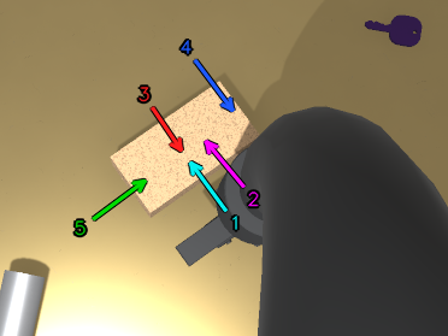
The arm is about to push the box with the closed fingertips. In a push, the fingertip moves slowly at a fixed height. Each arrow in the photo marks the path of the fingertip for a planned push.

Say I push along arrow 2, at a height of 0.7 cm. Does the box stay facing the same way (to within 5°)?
No.
